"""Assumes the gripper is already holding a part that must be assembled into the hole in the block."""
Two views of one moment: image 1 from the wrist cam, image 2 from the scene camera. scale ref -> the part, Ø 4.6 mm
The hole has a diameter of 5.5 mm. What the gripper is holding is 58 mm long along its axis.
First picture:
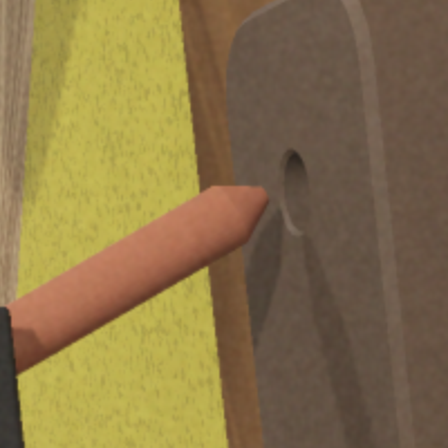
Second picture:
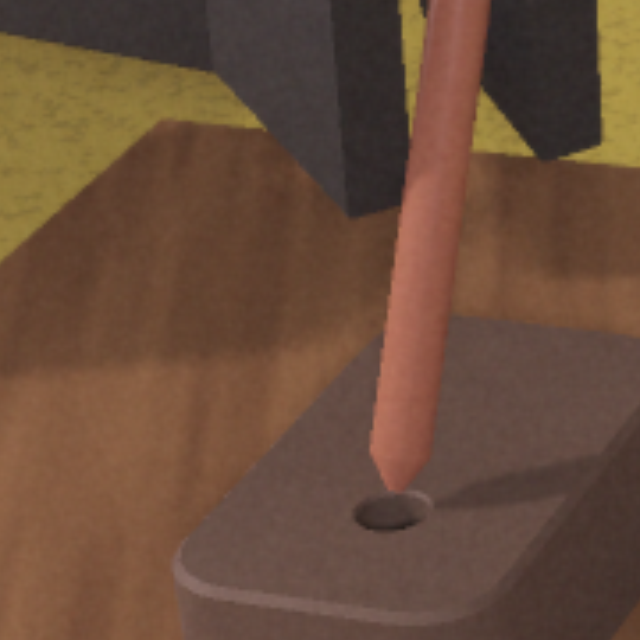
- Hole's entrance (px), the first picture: (293, 192)
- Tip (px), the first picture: (264, 194)
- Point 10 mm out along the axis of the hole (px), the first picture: (154, 208)
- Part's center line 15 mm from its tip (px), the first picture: (77, 302)
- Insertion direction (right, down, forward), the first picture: [0.99, -0.12, 0.11]
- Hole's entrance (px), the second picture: (393, 510)
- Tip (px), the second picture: (395, 490)
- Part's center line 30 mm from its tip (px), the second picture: (447, 97)
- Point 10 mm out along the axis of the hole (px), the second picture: (377, 395)
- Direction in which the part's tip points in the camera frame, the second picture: [-0.14, 0.99, 0.07]
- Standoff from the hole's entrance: 1.9 mm
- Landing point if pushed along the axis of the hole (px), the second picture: (398, 511)
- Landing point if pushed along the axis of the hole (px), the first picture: (291, 191)
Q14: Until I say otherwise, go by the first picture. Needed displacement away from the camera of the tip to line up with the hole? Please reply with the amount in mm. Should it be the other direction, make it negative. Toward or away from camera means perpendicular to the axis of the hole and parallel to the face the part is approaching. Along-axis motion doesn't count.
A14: -0.5
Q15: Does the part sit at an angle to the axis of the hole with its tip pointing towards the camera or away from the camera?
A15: Towards
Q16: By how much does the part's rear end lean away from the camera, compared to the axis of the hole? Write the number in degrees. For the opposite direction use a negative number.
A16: 3.4
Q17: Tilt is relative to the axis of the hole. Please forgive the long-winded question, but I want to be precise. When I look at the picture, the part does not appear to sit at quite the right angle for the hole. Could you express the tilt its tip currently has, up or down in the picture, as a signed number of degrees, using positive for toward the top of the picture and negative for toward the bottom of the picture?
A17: +23.4°
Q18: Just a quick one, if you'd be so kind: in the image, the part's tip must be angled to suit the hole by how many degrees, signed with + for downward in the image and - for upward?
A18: +23.4°
